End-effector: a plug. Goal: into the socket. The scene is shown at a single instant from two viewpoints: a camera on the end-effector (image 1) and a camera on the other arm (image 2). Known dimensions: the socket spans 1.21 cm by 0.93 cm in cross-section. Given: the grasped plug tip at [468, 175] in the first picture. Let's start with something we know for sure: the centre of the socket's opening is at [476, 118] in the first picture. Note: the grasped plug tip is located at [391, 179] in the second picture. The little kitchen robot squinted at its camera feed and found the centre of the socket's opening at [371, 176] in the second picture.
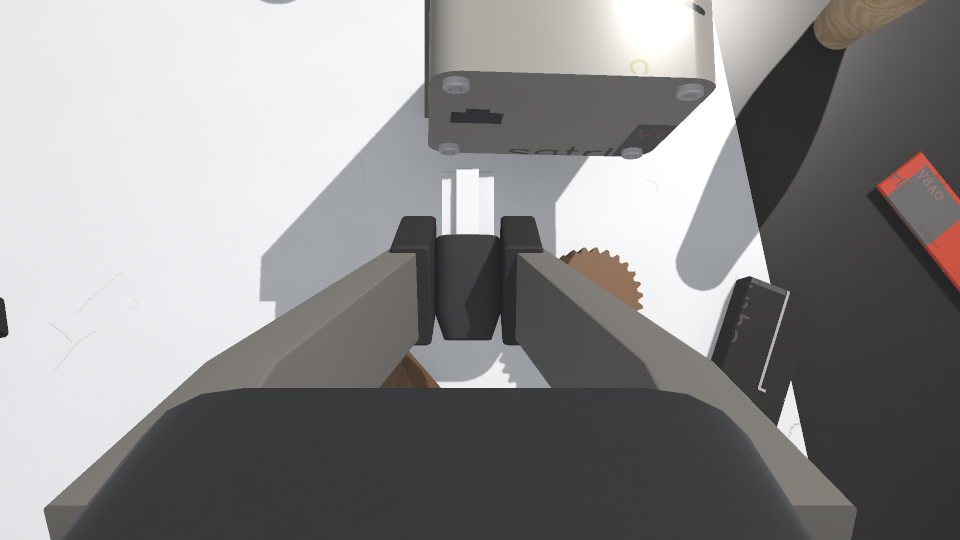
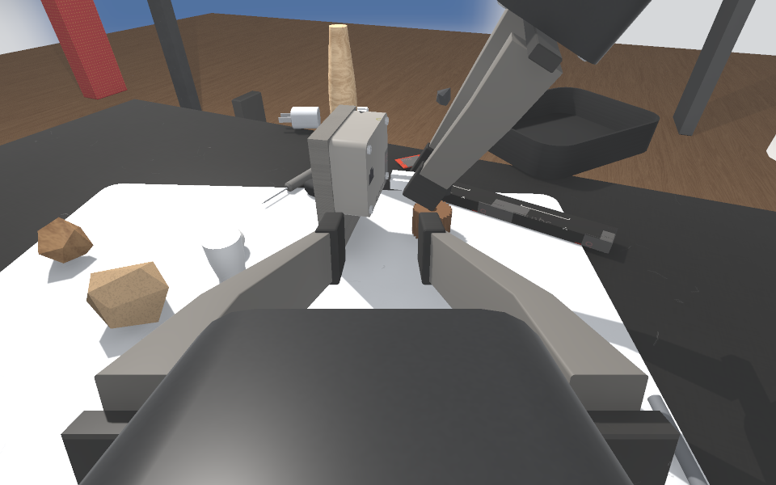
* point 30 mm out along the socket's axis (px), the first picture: [476, 245]
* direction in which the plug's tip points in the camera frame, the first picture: [0.00, -0.99, 0.14]
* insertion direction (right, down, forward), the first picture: [0.00, -0.99, 0.14]
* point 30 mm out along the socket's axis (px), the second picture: [417, 181]
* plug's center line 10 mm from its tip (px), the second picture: [407, 181]
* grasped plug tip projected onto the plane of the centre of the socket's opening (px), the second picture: [370, 177]
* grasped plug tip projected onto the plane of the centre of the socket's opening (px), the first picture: [468, 117]

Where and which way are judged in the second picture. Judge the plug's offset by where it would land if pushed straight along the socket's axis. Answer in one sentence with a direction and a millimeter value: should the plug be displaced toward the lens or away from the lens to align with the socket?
It should be displaced 2 mm away from the lens.

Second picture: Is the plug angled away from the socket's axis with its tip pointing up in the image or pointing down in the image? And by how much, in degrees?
0.0°
